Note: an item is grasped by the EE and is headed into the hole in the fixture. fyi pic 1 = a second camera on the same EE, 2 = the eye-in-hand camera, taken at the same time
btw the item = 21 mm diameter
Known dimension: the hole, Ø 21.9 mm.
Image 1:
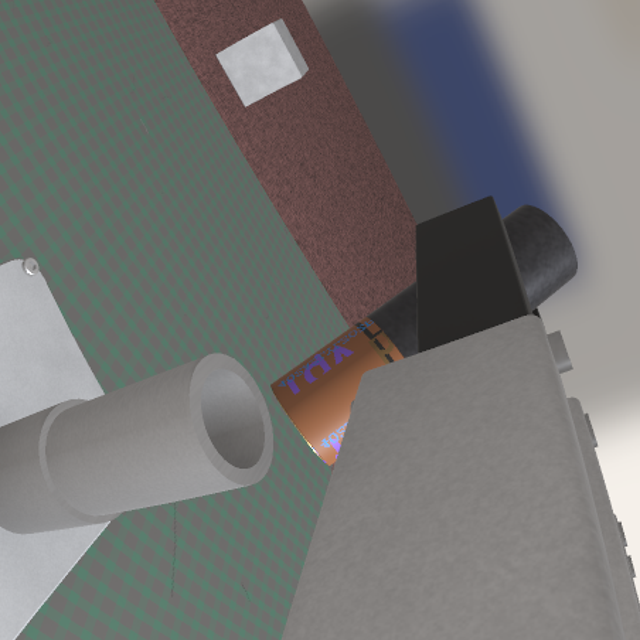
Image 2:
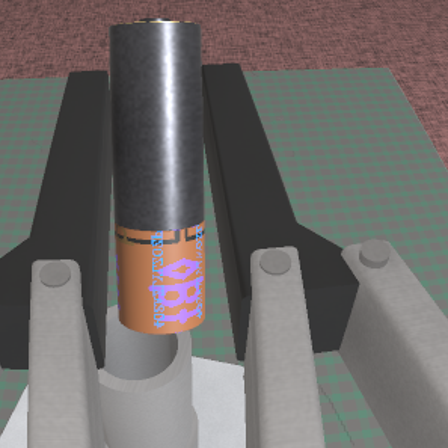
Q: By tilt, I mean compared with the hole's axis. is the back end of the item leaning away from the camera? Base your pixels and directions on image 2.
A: yes
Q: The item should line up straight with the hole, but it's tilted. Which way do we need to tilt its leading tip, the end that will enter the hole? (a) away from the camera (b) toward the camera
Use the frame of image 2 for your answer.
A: a
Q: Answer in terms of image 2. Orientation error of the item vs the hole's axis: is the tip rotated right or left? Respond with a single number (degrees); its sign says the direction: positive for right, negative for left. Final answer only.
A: -3
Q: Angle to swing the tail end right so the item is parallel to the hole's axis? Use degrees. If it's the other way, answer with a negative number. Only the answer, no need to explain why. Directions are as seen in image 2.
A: -3
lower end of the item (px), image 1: (298, 426)
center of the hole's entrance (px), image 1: (234, 418)
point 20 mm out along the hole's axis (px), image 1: (315, 393)
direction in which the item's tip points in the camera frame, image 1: [-0.79, 0.56, -0.23]
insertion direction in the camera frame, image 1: [-0.91, 0.35, 0.24]
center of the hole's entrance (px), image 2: (135, 344)
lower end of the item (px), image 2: (161, 317)
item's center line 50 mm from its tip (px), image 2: (156, 112)
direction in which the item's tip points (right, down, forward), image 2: [0.02, 1.00, 0.03]
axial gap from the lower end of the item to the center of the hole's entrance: 12 mm
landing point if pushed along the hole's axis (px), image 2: (163, 343)
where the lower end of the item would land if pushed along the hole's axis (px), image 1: (253, 439)
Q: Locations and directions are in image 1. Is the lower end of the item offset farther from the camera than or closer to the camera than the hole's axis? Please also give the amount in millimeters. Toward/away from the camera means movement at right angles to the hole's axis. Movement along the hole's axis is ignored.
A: farther, 5 mm
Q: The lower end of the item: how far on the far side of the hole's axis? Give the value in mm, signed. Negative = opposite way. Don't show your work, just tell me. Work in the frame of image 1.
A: 5
